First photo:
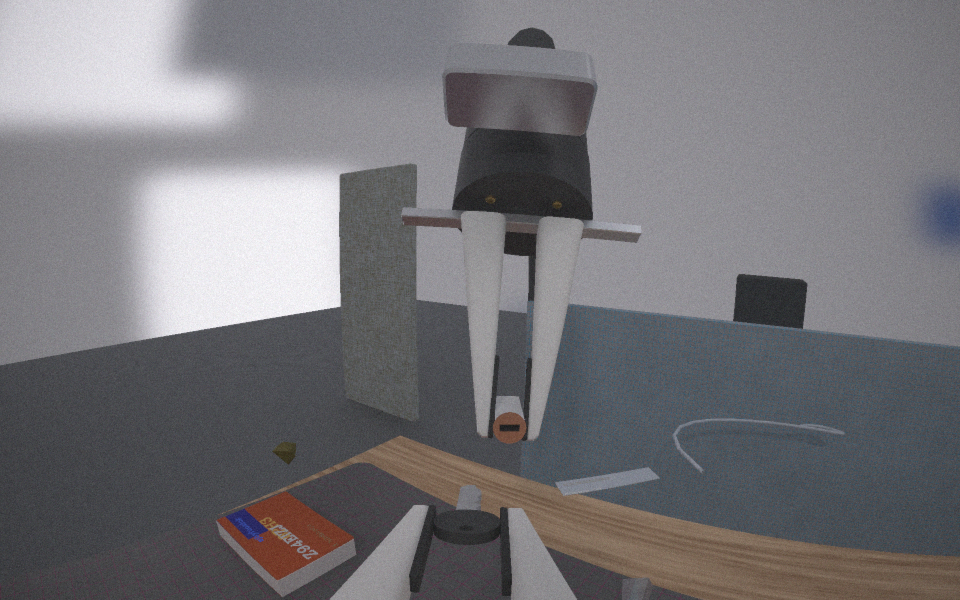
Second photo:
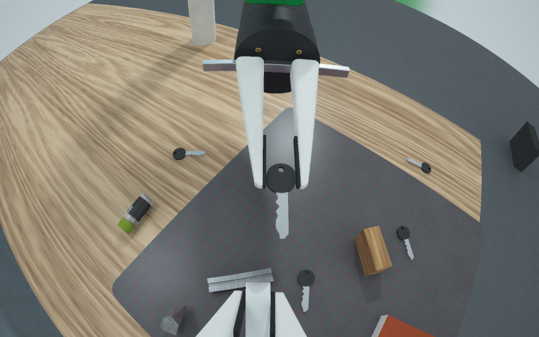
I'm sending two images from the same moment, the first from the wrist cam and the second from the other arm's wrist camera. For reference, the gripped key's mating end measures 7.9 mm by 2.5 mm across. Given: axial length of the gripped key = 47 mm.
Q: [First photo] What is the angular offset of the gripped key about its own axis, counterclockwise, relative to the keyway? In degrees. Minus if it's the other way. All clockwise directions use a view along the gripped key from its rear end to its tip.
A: 0
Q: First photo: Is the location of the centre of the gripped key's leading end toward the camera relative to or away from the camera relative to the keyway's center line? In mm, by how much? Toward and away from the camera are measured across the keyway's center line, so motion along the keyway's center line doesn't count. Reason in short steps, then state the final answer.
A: The first photo: tip at [471, 488], keyway at [509, 427]
The second photo: tip at [281, 238], keyway at [258, 282]
Let g be the gap along the axis, d the offset away from the first photo's camera, and s the offset to the right in the first photo
s ≈ -14.7 mm
In the first photo it looks 20.9 mm out along the axis: 0.31 g + 0.94 d + 0.12 s = 20.9
In the second photo it looks 26.2 mm out along the axis: 1.0 g - 0.03 d = 26.2
Solving: g = 26.7 mm, d = 15.3 mm
Final answer: Away, 15.3 mm
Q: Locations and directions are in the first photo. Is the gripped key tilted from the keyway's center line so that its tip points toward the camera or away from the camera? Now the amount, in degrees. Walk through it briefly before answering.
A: If it were straight, the gripped key would be seen about 25° from end-on
It's seen about 18° from end-on
Its rear end leans 25 - 18 = 7° toward the camera, so its tip points away from the camera
Final answer: Away, 7°
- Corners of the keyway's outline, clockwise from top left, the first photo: [499, 424], [519, 424], [519, 431], [499, 431]
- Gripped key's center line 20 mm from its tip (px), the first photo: [469, 506]
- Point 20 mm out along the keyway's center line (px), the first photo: [511, 444]
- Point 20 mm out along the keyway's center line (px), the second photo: [258, 245]
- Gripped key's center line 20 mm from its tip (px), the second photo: [281, 206]
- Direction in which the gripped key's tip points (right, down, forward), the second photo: [0.00, 0.94, -0.34]
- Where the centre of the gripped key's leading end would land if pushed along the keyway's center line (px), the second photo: [282, 283]
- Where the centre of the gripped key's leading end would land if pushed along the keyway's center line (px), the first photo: [474, 461]
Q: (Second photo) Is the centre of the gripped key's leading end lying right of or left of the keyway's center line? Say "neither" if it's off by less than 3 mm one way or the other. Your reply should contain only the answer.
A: Right
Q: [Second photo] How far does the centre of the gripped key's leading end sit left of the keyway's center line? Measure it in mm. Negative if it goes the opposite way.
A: -13.4
